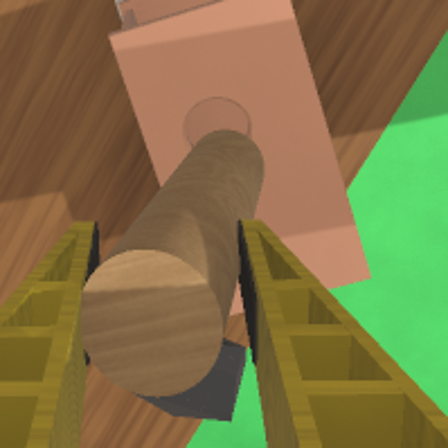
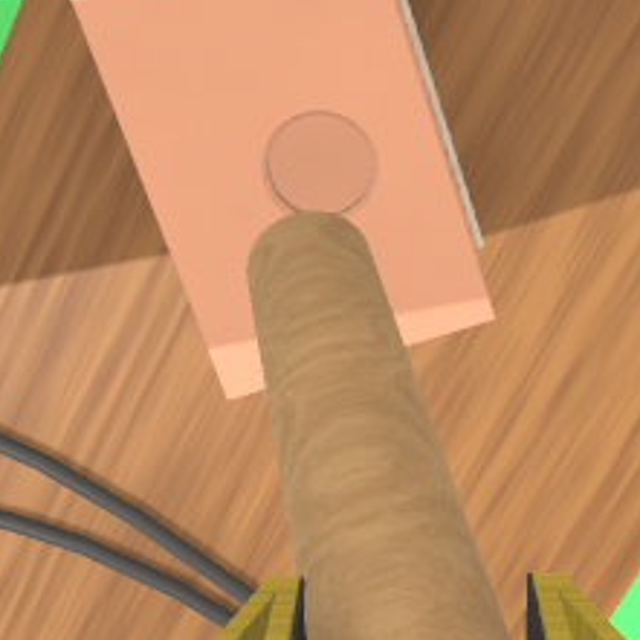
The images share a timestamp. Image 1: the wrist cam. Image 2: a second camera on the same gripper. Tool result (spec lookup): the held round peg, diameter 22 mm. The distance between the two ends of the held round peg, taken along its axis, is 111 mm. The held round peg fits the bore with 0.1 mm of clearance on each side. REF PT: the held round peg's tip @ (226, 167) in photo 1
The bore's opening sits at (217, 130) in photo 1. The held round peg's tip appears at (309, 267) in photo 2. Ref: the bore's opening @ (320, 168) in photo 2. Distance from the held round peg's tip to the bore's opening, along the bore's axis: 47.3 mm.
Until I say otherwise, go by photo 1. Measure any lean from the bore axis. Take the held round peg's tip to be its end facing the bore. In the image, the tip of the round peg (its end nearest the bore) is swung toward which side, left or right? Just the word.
right

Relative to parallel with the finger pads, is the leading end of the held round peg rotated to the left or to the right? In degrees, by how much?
Right, 11 deg

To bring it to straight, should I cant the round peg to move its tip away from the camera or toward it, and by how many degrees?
Tip toward the camera, 13°

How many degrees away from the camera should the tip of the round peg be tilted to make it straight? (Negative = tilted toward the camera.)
-13°

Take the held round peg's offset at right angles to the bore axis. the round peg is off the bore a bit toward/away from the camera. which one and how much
toward, 7 mm

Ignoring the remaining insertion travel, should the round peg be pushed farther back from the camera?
Yes.
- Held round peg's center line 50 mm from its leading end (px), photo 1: (203, 213)
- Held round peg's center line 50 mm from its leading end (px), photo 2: (354, 439)
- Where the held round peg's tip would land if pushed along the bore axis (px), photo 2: (322, 200)
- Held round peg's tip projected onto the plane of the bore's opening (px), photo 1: (216, 112)
